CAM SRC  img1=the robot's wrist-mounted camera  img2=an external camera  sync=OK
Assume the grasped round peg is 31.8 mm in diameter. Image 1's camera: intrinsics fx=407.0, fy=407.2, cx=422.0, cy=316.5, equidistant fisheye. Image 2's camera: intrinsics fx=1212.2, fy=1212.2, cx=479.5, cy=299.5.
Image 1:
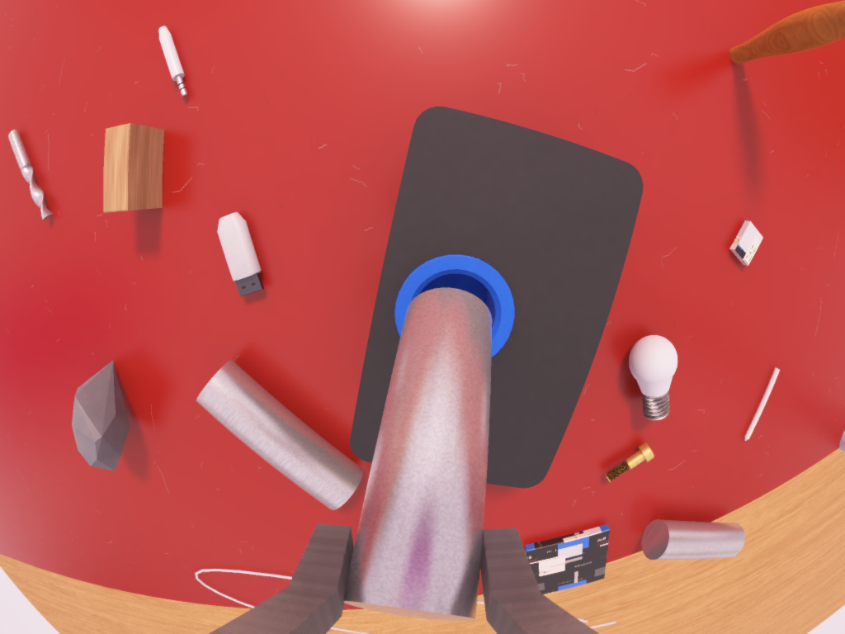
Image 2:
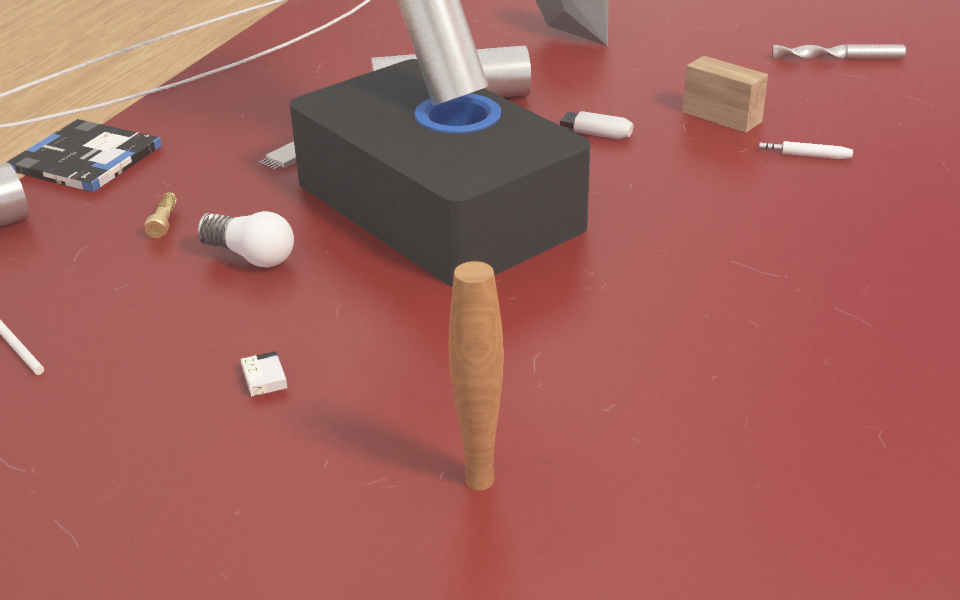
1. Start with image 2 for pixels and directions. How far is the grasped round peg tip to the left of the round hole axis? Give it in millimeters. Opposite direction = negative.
-1.9
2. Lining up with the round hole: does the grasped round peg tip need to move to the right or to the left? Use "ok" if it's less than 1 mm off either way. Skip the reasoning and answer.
Left
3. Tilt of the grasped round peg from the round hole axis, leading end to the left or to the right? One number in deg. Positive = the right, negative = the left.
17.1
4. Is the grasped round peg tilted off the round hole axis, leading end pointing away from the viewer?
No
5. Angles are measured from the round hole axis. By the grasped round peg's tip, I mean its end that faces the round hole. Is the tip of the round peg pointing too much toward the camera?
Yes
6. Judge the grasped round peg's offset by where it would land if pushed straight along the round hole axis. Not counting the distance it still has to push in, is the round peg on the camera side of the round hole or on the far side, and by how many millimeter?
On the far side, 2.2 mm.
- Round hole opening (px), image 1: (455, 315)
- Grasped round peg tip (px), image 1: (448, 320)
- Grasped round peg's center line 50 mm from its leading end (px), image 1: (433, 442)
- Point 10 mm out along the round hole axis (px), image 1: (456, 322)
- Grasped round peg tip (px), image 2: (460, 95)
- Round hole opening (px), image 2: (457, 111)
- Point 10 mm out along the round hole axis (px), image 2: (457, 94)
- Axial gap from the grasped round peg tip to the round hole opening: 7.9 mm
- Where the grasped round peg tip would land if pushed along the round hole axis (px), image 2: (461, 109)
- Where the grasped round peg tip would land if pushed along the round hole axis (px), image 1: (447, 315)
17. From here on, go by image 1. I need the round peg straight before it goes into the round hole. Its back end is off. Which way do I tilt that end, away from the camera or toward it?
Toward the camera.
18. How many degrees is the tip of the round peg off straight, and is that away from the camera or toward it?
26.9°, toward the camera
